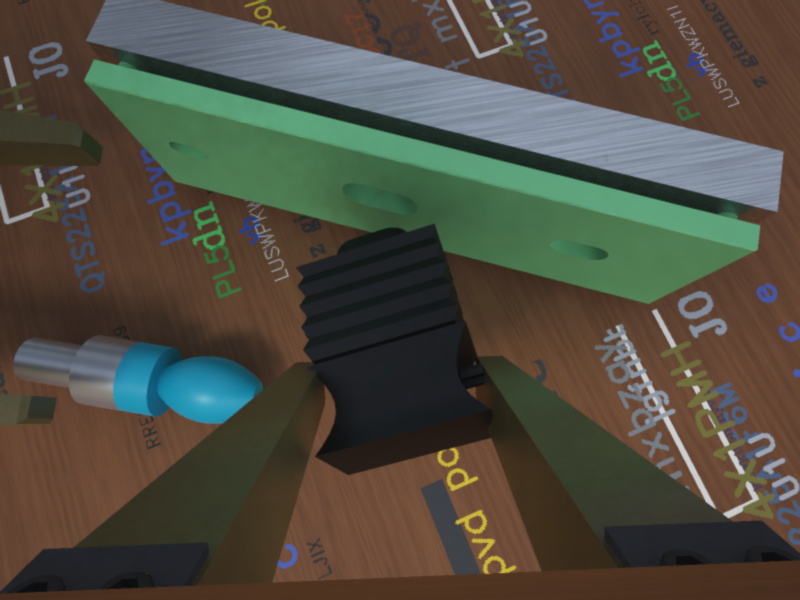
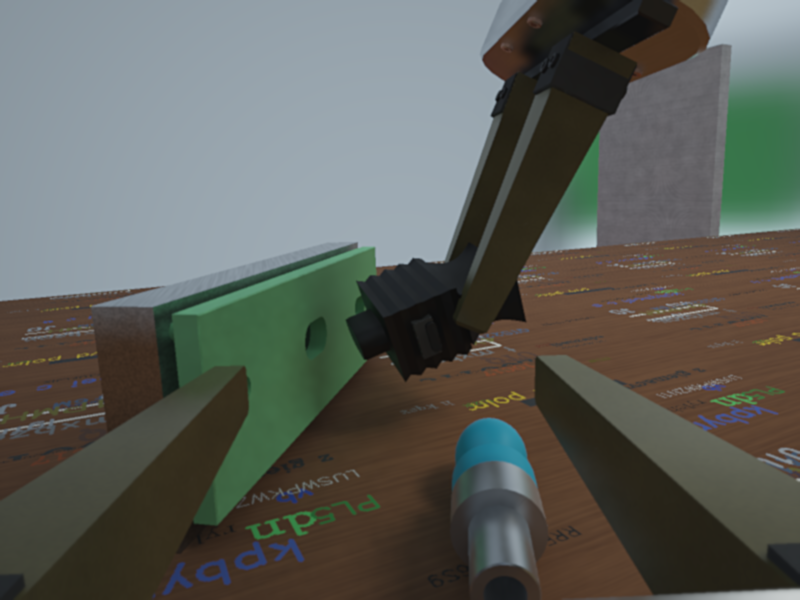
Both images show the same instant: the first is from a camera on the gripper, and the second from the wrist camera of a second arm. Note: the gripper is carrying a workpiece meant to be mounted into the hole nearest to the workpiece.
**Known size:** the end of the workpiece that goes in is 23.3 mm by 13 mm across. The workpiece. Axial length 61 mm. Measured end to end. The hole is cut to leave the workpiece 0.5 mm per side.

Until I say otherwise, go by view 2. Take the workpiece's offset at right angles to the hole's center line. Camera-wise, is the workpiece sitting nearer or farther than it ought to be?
farther

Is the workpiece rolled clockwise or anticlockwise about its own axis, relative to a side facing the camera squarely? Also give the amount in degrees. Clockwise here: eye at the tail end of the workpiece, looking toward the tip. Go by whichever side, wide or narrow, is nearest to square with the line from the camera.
Anticlockwise, 28°

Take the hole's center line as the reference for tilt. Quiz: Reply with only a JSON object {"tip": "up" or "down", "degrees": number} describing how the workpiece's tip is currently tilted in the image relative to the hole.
{"tip": "down", "degrees": 24}

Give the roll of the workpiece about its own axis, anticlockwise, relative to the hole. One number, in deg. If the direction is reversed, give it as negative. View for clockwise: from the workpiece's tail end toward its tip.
16

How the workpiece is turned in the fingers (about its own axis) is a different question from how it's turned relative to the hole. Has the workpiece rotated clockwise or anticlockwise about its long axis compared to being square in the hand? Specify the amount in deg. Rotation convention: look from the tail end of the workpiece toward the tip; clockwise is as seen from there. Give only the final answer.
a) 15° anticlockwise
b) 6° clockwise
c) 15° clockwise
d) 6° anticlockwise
a

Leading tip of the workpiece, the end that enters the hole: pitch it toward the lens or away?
Away
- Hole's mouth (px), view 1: [380, 199]
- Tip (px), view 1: [374, 246]
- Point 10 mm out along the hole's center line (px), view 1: [371, 229]
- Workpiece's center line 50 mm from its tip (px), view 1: [404, 401]
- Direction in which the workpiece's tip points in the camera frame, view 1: [-0.18, -0.83, 0.52]
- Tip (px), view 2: [354, 339]
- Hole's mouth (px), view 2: [316, 337]
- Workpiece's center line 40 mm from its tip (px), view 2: [448, 299]
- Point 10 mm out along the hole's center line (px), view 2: [341, 338]
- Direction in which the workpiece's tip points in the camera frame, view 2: [-0.91, 0.38, -0.17]
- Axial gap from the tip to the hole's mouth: 14.6 mm
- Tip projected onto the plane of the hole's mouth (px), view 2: [318, 338]
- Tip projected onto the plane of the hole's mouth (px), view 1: [387, 202]

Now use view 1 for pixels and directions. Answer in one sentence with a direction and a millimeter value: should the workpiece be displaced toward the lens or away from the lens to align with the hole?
It should be displaced 0.7 mm toward the lens.

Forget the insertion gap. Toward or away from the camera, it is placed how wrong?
Too far away from the camera

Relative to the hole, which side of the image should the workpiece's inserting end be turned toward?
Right

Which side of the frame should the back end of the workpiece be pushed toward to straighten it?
Left

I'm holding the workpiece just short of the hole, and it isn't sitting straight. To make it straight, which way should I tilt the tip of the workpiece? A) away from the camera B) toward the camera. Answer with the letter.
B

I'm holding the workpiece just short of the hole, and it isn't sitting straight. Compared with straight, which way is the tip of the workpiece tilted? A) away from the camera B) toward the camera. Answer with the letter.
A
